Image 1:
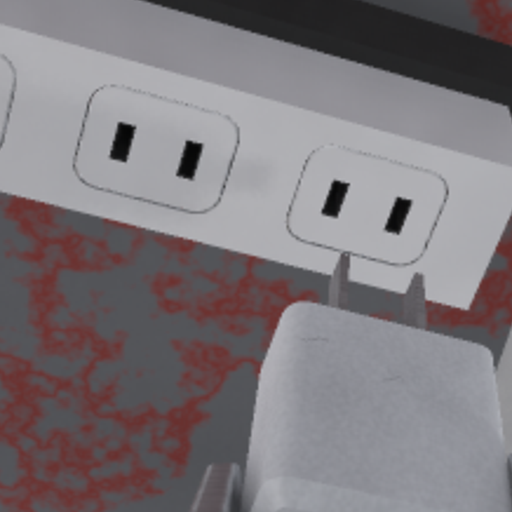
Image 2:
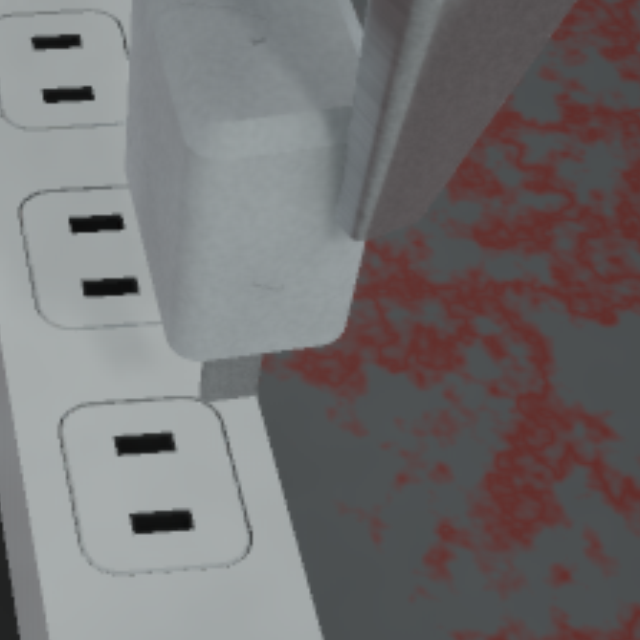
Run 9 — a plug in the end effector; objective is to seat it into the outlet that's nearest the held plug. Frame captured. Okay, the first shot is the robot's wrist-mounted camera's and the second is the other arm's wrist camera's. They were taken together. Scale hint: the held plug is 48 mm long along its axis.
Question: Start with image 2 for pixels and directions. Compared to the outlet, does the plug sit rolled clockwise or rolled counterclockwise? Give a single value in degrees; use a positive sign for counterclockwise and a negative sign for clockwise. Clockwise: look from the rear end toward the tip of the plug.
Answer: 0

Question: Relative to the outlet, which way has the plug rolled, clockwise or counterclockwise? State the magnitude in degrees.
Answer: 0°

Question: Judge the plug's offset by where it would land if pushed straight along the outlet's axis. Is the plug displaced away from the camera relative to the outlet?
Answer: Yes

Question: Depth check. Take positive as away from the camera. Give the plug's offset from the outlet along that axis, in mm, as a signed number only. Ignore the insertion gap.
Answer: +1

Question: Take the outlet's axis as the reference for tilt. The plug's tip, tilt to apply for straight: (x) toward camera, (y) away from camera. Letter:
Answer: x

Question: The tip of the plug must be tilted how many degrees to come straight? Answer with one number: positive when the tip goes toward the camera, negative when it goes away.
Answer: +2°

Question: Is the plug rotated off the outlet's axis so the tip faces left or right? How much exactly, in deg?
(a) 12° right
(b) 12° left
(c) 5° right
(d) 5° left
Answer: c

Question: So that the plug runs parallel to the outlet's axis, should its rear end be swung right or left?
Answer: Right

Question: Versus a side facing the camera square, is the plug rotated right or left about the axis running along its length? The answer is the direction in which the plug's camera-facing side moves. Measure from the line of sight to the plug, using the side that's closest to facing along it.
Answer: Right

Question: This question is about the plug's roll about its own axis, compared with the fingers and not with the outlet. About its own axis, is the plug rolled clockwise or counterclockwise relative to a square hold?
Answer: Clockwise
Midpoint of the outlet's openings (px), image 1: [366, 207]
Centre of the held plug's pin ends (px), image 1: [376, 276]
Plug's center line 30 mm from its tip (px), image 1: [375, 434]
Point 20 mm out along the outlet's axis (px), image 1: [368, 274]
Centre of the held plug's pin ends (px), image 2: [215, 354]
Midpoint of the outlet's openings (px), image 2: [153, 482]
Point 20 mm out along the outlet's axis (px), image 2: [176, 385]
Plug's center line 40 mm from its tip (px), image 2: [250, 81]
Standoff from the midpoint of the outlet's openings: 25 mm
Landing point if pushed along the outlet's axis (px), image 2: [182, 479]
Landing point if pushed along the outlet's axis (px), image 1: [373, 190]
